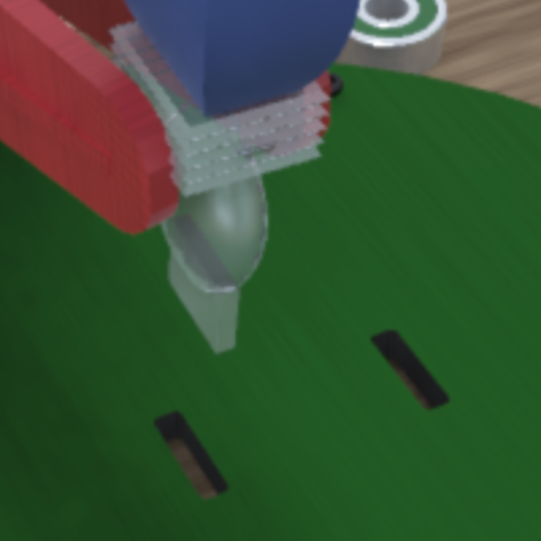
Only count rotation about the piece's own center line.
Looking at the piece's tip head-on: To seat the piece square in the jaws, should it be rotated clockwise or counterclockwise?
Clockwise
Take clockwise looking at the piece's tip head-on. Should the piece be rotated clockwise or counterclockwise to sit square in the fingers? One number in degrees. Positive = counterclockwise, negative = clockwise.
-11.3
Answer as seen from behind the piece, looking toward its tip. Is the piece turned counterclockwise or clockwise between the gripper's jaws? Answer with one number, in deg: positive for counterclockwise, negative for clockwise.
-11.3
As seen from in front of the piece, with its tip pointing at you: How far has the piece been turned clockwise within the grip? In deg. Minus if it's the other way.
-11.3
